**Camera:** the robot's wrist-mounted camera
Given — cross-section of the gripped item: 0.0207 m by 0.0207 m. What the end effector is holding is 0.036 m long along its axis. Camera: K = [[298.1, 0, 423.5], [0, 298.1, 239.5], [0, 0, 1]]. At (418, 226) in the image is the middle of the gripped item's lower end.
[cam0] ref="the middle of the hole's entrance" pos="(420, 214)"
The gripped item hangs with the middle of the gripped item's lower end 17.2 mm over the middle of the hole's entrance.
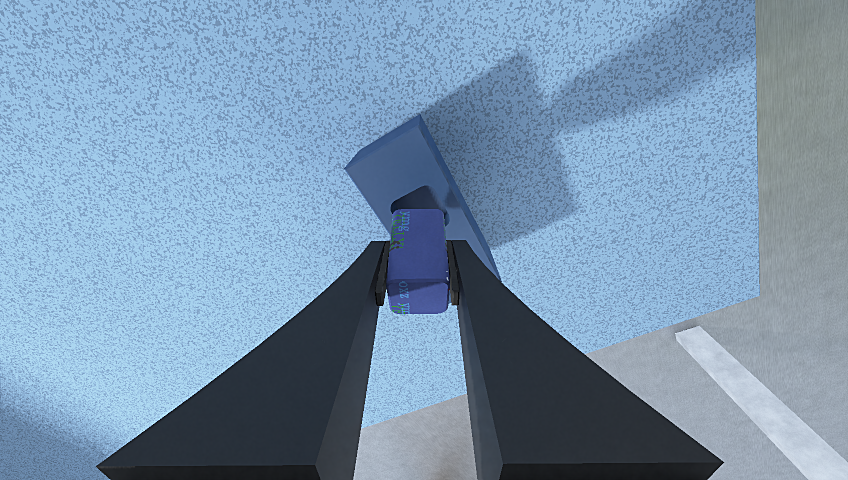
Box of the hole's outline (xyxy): [386, 181, 453, 243]
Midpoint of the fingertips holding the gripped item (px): (418, 246)
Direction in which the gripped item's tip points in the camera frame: [-0.01, -0.71, 0.70]
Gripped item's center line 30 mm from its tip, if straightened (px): (416, 267)
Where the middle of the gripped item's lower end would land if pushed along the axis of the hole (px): (419, 210)
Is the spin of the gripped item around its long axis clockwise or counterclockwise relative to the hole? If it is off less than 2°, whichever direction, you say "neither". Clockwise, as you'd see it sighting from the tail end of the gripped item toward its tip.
Clockwise
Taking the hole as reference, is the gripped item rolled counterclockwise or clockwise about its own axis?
Clockwise
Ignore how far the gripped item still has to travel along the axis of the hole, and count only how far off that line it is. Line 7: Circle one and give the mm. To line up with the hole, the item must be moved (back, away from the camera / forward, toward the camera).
Back, away from the camera, 1.9 mm
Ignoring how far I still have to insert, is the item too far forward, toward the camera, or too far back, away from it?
It's too far forward.
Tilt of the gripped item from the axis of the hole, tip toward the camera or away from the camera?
Toward
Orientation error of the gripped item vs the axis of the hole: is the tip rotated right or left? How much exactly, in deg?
Left, 1°
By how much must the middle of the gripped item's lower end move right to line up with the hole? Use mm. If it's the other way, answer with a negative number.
0.7
